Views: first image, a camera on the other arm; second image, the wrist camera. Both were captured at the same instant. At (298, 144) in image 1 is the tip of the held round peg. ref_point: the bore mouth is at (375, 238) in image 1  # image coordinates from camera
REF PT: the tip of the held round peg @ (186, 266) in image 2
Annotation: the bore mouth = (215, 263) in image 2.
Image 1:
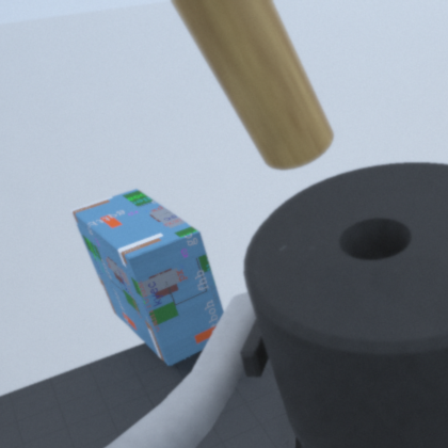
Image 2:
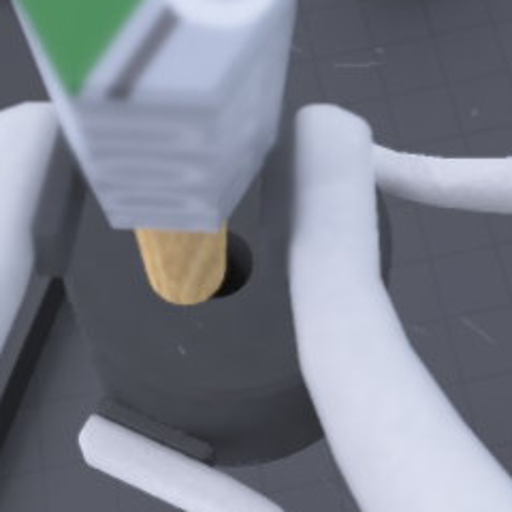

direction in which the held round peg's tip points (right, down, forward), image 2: [-0.06, 0.25, 0.97]
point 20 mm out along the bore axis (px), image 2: (204, 177)
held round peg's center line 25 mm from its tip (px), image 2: (179, 211)
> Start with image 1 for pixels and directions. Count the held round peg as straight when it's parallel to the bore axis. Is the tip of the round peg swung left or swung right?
It's swung right.
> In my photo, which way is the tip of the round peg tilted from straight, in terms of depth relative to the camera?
Away from the camera
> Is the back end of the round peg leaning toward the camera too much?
Yes
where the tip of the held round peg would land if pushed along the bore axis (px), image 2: (194, 315)
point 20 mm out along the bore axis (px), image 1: (352, 75)
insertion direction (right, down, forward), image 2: [0.00, 0.48, 0.87]
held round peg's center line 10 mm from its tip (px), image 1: (254, 60)
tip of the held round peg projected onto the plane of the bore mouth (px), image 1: (319, 243)
